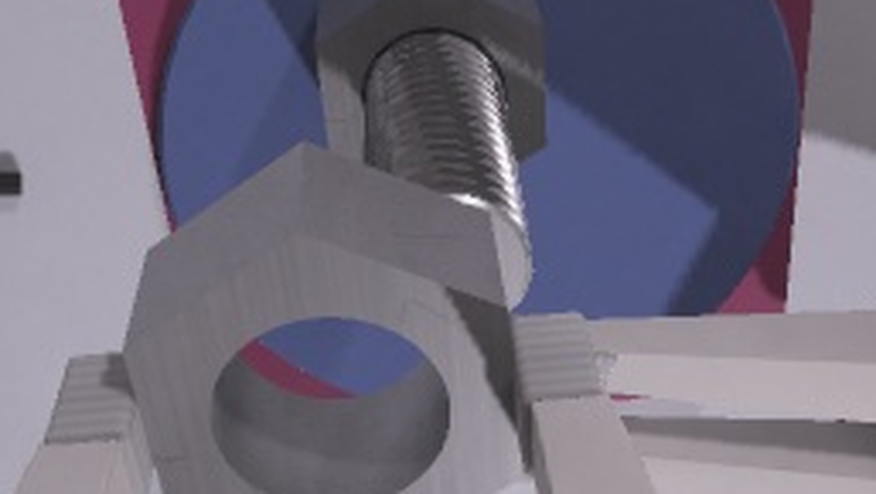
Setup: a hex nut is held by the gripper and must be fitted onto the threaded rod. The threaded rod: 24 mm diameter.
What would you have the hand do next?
Shift the hex nut 14.5 mm right and 9.9 mm away from the camera. Then guide it straight on.
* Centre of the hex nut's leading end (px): [333, 313]
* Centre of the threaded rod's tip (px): [447, 271]
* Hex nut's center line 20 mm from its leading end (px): [331, 415]
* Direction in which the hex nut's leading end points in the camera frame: [-0.08, -0.57, 0.82]

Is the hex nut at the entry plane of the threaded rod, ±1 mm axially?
No
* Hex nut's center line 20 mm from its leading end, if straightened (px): [327, 417]
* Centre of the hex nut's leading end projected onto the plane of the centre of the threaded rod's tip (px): [338, 208]
